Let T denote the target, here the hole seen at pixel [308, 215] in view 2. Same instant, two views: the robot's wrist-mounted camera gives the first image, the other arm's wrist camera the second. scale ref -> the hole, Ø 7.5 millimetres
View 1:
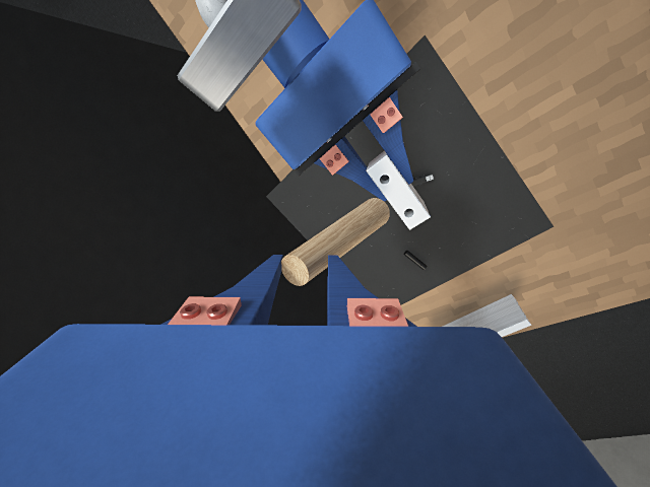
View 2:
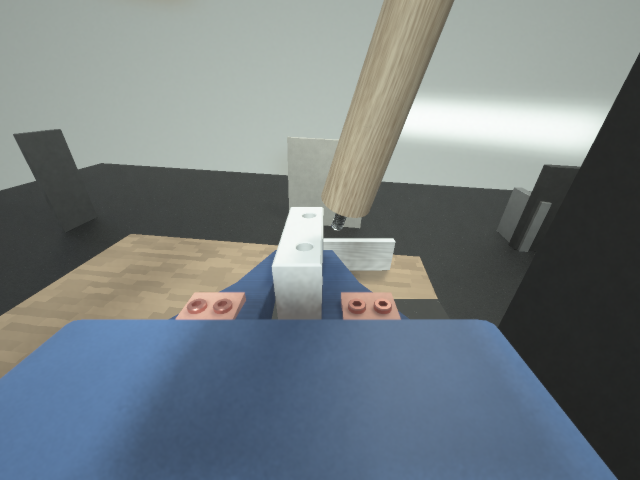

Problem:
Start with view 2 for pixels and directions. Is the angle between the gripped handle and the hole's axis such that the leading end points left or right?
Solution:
left
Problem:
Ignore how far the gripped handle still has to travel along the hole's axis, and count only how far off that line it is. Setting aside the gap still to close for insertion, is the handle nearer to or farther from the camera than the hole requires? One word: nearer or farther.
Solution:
nearer
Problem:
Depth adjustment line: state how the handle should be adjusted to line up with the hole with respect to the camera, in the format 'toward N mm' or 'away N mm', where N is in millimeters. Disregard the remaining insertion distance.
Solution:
away 17.3 mm
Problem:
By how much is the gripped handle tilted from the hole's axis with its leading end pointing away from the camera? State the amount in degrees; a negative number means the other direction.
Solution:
13
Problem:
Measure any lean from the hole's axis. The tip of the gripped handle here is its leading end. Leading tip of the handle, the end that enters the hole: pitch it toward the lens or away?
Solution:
Toward the lens
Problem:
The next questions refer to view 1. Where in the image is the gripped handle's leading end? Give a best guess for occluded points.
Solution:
(382, 207)
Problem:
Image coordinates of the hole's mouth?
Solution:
(409, 213)
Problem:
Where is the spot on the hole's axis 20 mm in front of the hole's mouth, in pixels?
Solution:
(411, 221)
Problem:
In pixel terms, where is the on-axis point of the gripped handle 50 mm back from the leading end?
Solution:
(356, 226)
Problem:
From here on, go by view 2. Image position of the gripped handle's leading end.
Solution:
(336, 226)
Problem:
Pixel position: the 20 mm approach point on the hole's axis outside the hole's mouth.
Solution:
(307, 179)
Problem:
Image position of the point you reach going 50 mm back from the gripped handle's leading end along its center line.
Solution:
(374, 123)
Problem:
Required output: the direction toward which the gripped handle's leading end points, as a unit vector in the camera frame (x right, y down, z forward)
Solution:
[-0.25, 0.72, 0.65]
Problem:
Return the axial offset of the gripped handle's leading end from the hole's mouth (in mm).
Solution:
1.1 mm
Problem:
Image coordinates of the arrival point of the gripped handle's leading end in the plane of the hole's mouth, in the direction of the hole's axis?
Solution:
(336, 228)
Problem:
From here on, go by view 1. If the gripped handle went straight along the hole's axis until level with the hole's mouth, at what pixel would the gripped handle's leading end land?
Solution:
(382, 207)
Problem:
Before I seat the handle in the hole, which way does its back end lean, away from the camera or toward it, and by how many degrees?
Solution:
Toward the camera, by 5 degrees.
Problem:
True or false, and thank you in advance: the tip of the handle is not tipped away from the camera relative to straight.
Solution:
False
